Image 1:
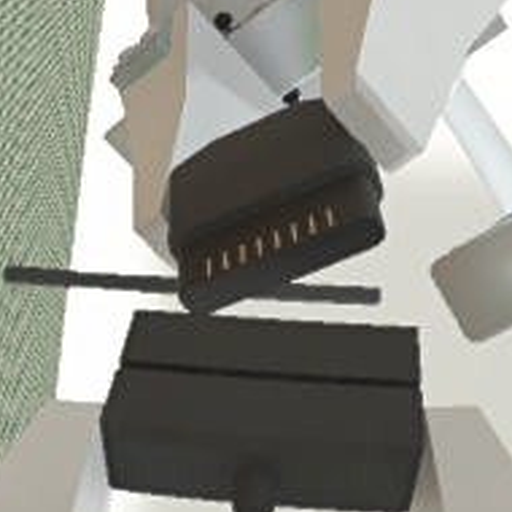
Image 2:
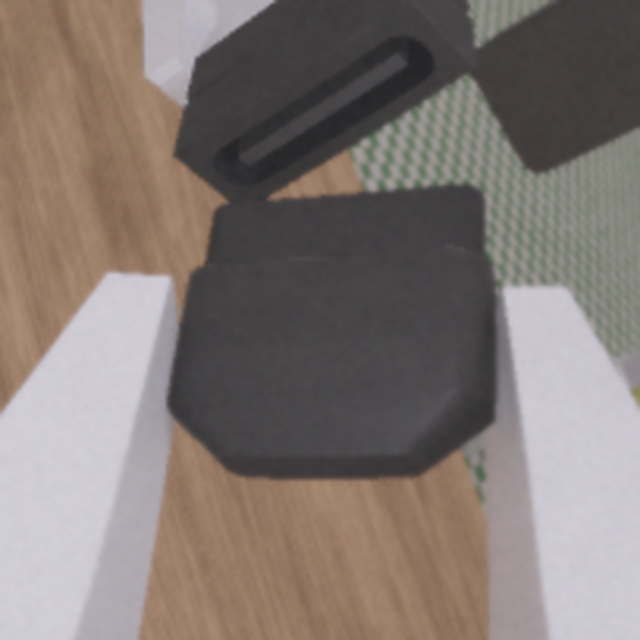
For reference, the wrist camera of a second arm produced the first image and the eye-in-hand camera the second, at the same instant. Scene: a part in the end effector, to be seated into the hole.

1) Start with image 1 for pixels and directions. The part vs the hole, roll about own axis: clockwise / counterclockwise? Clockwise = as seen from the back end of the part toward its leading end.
clockwise
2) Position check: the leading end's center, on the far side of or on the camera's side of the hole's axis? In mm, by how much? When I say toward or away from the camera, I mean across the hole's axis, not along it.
camera's side, 6.3 mm
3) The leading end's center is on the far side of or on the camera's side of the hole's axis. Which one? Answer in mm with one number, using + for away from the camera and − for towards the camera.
-6.3
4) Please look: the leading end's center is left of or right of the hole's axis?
left
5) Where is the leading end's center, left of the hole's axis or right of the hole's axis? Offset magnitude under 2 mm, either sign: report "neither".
neither
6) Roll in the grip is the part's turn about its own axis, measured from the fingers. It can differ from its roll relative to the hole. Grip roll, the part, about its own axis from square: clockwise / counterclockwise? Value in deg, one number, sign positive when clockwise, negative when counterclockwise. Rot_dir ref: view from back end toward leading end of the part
-15
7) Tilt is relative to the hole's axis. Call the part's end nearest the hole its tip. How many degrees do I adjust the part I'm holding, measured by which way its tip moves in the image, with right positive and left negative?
-10°
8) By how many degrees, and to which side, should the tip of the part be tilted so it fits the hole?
10° to the left
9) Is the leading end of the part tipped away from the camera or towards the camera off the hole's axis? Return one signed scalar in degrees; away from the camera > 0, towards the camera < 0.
7
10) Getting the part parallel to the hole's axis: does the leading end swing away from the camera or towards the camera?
towards
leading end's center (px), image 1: (280, 268)
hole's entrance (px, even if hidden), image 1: (274, 352)
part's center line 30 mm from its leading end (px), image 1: (265, 147)
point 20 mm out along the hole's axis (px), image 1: (284, 268)
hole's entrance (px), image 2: (319, 116)
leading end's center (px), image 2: (347, 209)
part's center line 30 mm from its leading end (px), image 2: (324, 439)
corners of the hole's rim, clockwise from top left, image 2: (202, 160), (405, 26), (445, 67), (243, 193)
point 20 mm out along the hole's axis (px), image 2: (310, 230)
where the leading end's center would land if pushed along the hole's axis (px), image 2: (349, 146)
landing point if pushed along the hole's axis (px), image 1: (273, 319)
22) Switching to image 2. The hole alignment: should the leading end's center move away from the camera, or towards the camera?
towards
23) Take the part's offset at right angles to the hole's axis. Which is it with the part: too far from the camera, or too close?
Too far from the camera, 4.8 mm.
